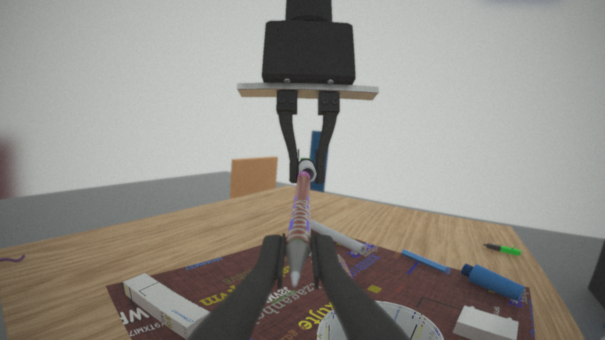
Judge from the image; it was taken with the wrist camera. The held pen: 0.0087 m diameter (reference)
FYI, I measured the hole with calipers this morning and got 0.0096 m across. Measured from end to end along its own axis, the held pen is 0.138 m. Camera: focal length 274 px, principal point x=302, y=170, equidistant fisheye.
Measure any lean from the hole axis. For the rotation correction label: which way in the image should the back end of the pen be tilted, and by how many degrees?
Right, 2°
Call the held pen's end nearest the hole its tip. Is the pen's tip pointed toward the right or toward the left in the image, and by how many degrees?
Toward the right, 2°
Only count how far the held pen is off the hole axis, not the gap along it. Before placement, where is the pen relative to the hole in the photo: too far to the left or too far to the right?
It's too far to the left.
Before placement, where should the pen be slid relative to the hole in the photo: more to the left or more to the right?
It should be slid more to the right.
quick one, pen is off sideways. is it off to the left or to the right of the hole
to the left
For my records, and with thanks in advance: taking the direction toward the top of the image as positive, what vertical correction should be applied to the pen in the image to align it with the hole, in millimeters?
+1.5 mm
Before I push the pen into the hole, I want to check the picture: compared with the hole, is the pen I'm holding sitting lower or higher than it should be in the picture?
lower
